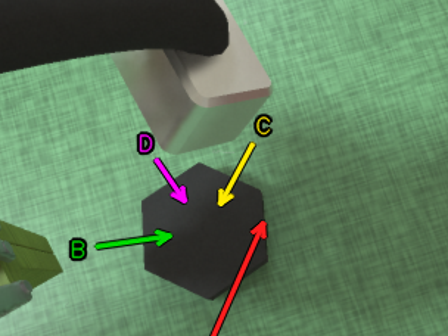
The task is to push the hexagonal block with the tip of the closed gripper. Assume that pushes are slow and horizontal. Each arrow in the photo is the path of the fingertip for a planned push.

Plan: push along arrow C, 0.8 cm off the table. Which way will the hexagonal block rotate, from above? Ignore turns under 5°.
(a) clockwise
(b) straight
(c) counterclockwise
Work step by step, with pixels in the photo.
The push goes from [252, 144] to [220, 203].
In the photo, it goes mostly down.
The center of mass is at [206, 231].
The push's line passes through the center of mass.
Pushing down, through the center of mass, slides it with almost no turn.
Answer: b
